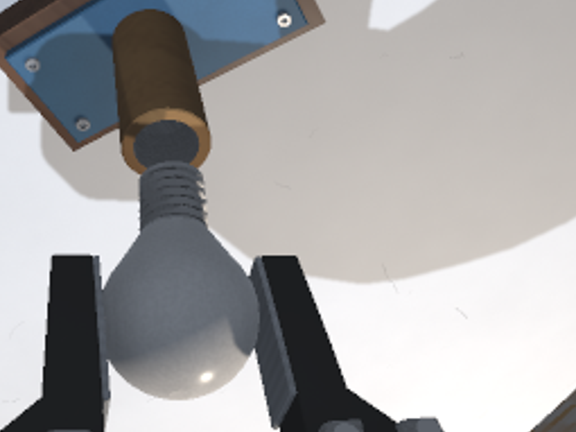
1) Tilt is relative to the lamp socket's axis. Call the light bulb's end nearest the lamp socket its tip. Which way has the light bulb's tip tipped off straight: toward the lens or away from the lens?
Toward the lens, by 12.1°.
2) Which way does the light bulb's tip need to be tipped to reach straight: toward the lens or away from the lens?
Away from the lens, by 12.1°.
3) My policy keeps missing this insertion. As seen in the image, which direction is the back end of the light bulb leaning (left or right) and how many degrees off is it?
Left, 3.9 degrees
